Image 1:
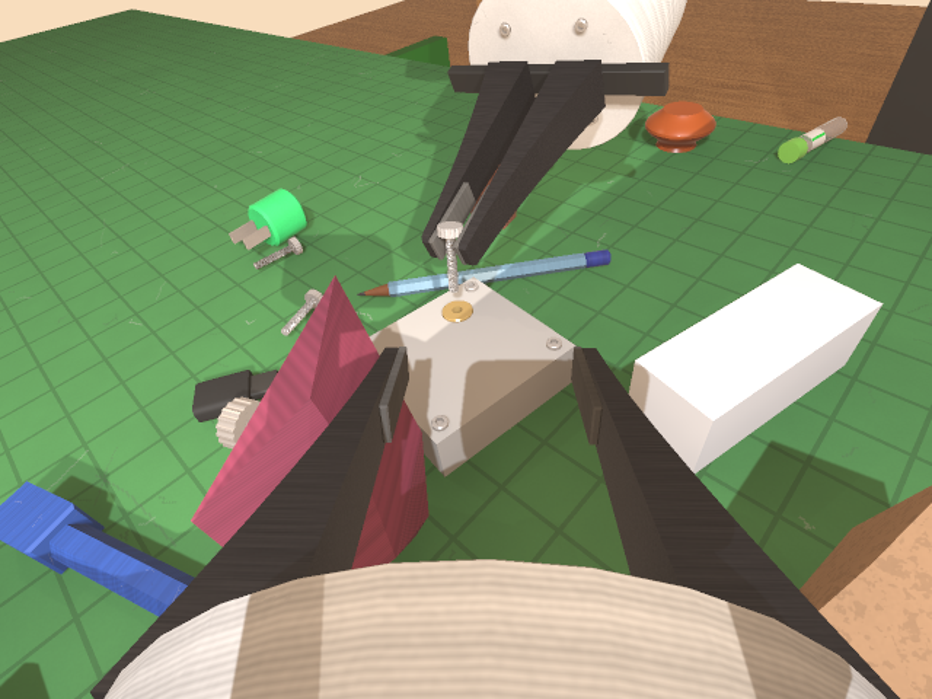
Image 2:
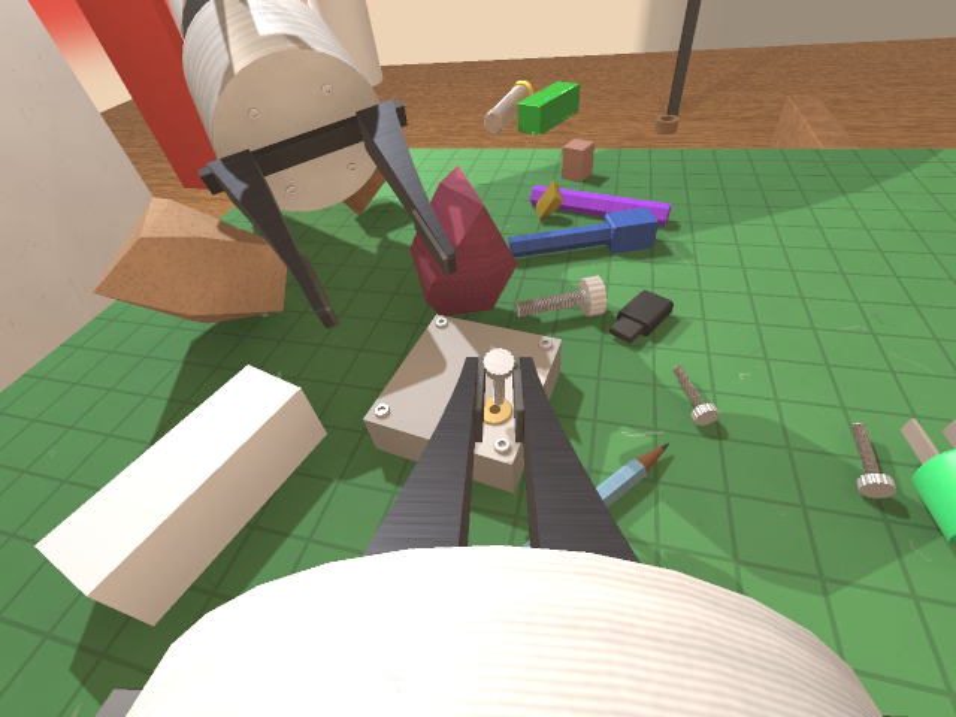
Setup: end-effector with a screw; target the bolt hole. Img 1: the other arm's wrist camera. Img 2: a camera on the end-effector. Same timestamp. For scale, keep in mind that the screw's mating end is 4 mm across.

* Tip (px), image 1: (453, 290)
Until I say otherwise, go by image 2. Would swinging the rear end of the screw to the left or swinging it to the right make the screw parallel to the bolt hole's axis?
Left
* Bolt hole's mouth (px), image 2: (494, 409)
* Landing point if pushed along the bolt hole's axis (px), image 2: (500, 413)
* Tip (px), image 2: (498, 400)
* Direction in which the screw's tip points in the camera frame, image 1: [0.04, 0.84, 0.53]
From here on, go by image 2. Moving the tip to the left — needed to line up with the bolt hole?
Yes
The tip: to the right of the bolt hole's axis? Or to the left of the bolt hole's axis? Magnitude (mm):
1.7 mm right
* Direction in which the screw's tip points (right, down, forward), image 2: [0.04, 0.53, 0.85]
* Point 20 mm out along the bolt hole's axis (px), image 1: (450, 269)
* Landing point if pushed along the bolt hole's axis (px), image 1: (456, 305)
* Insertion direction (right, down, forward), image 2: [0.10, 0.70, 0.71]
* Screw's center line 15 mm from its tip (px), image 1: (451, 255)
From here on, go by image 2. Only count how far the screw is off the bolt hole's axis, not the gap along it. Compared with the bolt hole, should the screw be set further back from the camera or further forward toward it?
Further back
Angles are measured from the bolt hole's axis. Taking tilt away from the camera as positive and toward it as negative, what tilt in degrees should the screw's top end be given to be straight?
+13°
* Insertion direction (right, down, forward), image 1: [0.11, 0.70, 0.70]
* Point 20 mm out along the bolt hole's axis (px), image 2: (490, 372)
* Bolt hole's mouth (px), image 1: (457, 309)
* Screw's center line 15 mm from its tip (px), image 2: (498, 380)
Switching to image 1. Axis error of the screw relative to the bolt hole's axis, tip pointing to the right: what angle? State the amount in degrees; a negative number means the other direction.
-5
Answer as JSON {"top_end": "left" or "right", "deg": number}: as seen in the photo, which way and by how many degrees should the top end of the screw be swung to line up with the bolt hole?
{"top_end": "left", "deg": 5}
